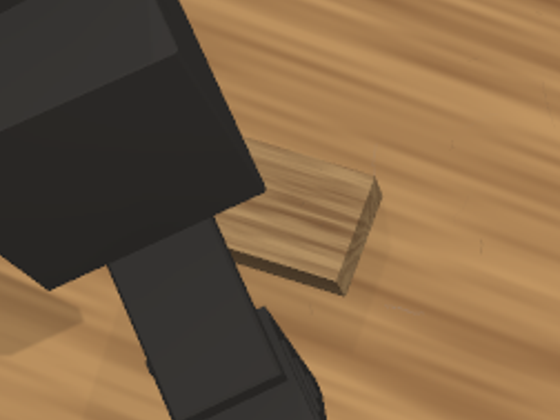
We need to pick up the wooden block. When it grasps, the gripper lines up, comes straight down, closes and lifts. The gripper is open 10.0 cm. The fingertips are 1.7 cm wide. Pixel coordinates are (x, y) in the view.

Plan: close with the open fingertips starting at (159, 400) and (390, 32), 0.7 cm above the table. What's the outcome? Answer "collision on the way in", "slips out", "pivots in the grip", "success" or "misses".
success
